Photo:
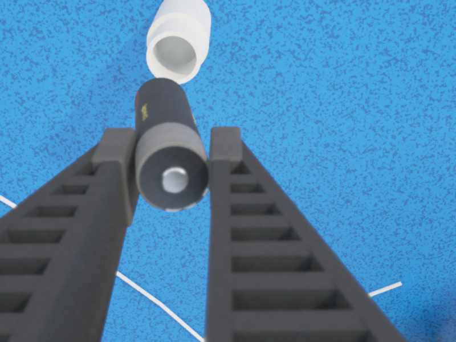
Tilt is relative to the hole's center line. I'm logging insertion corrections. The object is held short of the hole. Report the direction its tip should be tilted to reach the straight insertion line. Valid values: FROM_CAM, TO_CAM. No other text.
TO_CAM
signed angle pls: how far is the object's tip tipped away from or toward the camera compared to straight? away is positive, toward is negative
+8.8°
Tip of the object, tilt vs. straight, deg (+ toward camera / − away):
-8.8°
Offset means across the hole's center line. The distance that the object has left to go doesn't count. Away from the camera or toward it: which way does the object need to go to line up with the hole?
toward
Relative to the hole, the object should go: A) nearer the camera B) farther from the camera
A
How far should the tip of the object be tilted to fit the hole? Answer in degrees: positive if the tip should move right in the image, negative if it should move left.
+6.9°
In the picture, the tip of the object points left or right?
left
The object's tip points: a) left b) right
a
